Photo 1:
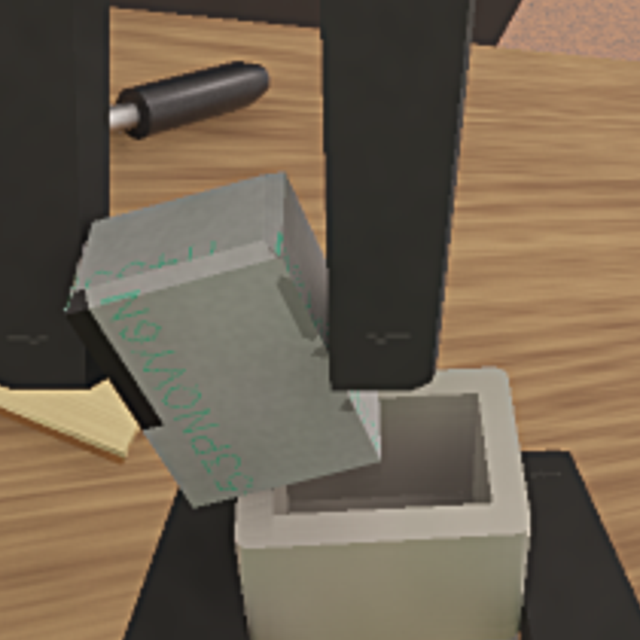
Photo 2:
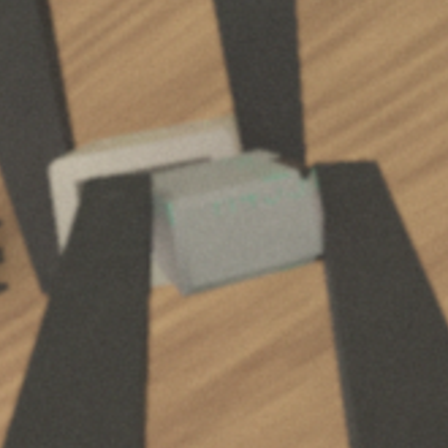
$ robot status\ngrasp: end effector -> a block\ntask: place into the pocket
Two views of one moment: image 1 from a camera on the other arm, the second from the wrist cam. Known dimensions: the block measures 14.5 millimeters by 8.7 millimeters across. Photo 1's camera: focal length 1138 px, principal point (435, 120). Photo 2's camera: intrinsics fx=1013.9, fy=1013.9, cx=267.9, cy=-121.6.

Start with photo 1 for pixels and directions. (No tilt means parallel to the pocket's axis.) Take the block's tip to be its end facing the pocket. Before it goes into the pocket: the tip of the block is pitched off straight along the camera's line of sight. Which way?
Toward the lens

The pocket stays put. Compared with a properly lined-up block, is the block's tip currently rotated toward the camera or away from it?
The tip is rotated 2° toward the camera.

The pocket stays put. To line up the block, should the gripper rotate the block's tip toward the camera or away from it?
Rotate the tip 2° away from the camera.

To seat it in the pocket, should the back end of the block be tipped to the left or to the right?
right

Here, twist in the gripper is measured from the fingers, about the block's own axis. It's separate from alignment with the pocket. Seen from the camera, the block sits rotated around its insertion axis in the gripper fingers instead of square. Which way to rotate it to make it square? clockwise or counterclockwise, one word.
clockwise

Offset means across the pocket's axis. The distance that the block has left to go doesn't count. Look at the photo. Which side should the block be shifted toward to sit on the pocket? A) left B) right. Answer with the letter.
B
